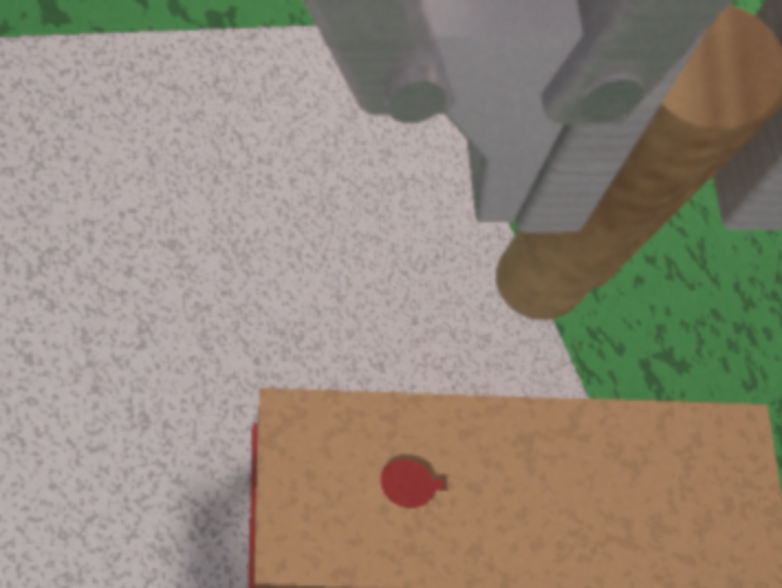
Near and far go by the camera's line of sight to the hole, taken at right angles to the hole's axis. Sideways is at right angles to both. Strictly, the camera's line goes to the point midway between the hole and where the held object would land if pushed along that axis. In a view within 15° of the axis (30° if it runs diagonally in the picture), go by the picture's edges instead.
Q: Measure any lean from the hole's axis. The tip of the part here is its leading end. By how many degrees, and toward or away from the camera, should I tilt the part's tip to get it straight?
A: 8.0 degrees, toward the camera.
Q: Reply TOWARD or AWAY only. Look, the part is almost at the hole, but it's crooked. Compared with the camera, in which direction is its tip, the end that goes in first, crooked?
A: AWAY
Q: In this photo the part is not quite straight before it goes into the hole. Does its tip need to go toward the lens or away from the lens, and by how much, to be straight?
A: Toward the lens, 8.0°
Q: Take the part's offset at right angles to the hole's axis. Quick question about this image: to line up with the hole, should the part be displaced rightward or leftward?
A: It should be displaced leftward.
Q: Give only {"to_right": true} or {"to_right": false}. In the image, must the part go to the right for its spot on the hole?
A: {"to_right": false}
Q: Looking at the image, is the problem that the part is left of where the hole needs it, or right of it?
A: It's right of it.
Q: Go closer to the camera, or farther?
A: Farther.
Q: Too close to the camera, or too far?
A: Too close.
